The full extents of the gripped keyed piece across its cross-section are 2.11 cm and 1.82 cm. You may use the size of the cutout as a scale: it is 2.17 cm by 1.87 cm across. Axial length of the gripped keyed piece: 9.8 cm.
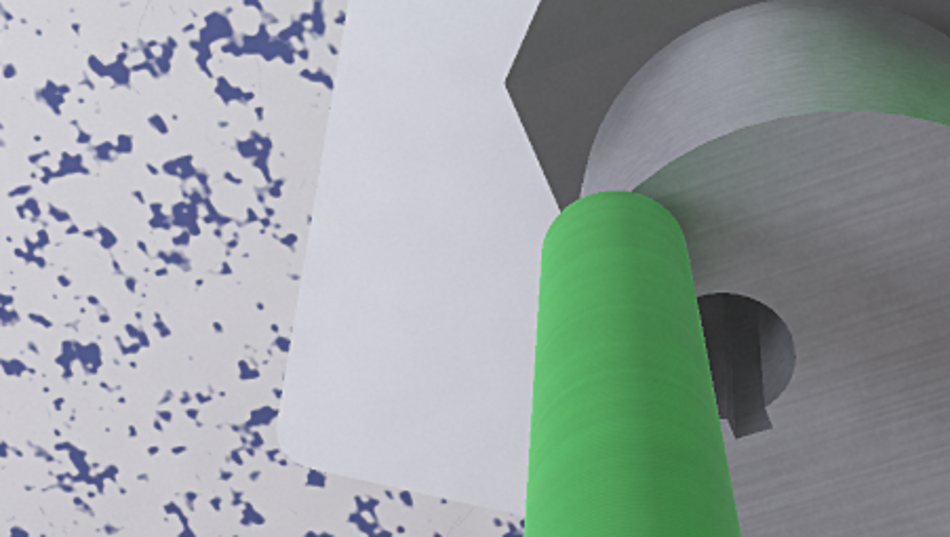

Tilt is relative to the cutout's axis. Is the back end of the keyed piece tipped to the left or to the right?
right
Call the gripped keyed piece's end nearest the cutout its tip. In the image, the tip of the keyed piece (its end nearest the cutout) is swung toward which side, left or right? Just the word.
left
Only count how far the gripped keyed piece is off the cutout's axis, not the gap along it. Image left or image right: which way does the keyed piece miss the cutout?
Image left
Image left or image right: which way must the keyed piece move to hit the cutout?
Image right
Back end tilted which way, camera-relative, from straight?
Toward the camera.
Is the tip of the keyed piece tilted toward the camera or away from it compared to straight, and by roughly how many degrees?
Away from the camera, 2°
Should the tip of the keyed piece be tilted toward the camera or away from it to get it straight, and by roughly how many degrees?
Toward the camera, 2°
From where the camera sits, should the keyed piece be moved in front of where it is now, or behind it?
behind
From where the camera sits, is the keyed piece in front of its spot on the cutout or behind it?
in front
